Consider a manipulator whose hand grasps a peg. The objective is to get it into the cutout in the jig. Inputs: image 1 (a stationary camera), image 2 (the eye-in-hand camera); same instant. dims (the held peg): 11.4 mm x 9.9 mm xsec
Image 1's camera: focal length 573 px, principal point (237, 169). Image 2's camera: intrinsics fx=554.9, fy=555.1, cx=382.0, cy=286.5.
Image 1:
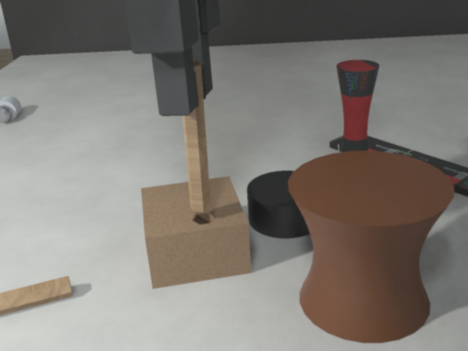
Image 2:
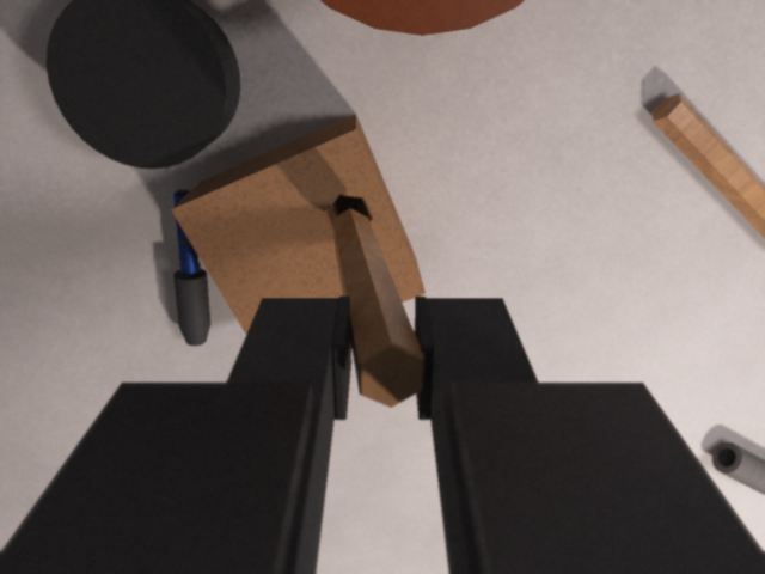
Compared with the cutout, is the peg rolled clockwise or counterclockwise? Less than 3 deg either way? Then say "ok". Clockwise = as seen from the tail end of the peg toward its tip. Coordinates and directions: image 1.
clockwise
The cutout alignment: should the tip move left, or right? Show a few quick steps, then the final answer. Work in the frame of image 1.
Tip at (200, 207), cutout at (204, 217)
Gap along the axis ≈ 7.1 mm
Pushed straight in, it lands at (201, 218)
Its miss has a component of 2.9 px left
Scale that way ≈ 1.84 px/mm
Offset = 2.9 / 1.84 = 1.6 mm
=> right
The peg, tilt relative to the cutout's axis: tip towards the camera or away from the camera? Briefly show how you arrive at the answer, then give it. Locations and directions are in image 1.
If it were straight, the peg would be seen about 61° from end-on
It's seen about 55° from end-on
Its tail end leans 61 - 55 = 6° towards the camera, so its tip points away from the camera
=> away
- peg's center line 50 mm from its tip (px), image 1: (194, 123)
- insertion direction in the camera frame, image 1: [0.06, 0.90, 0.44]
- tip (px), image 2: (350, 228)
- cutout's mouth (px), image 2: (348, 215)
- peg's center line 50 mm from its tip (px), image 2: (369, 296)
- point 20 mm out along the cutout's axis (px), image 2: (347, 238)
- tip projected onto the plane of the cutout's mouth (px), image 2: (350, 220)
